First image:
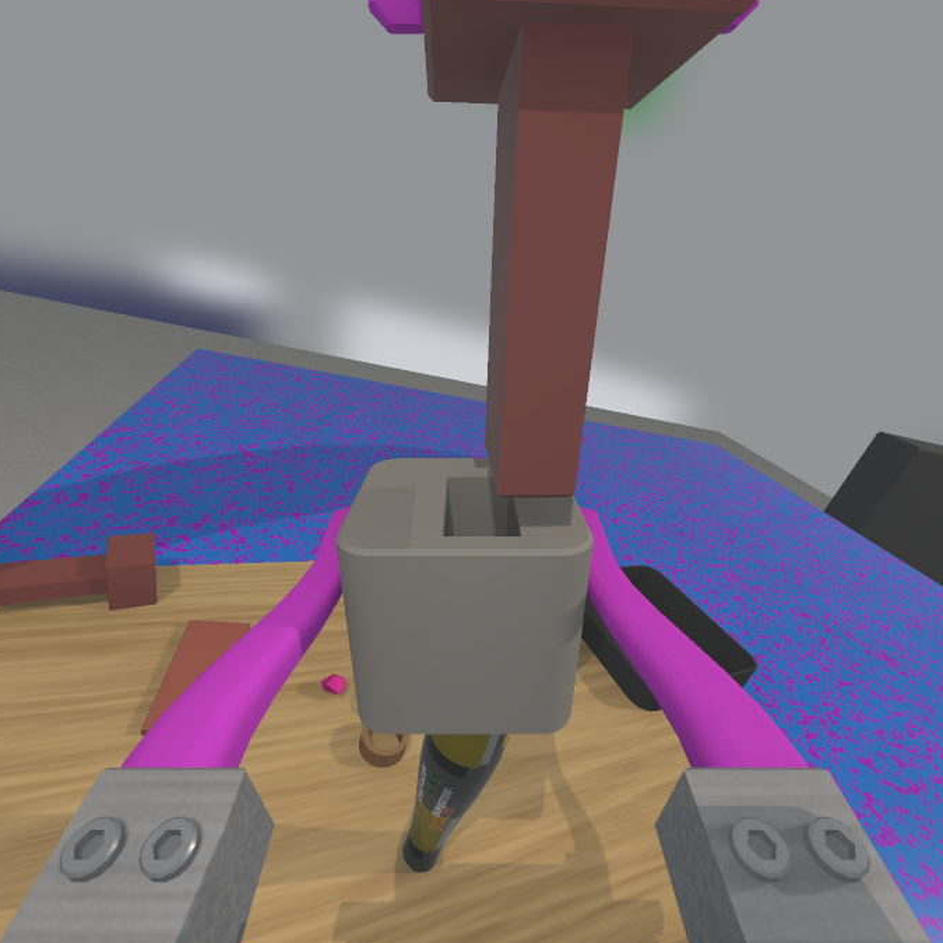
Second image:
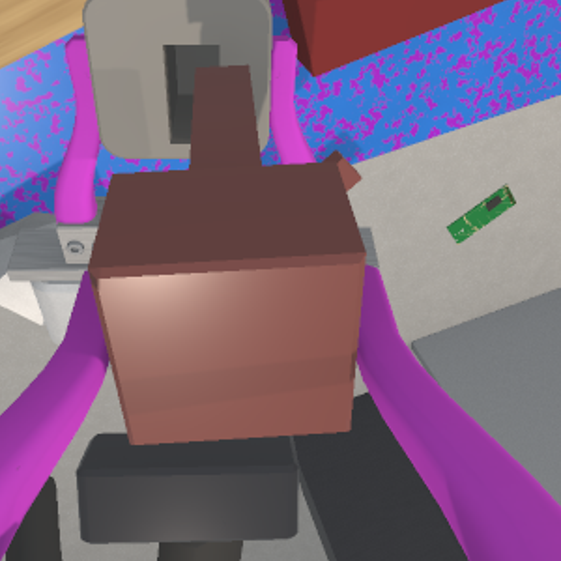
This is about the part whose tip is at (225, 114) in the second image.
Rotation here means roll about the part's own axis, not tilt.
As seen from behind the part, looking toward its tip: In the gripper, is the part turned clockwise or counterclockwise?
Counterclockwise
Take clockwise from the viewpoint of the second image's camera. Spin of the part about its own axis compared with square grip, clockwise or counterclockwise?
Counterclockwise
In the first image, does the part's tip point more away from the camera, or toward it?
Away
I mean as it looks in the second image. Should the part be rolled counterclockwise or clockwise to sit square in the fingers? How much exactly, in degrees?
Clockwise, 2.7 degrees
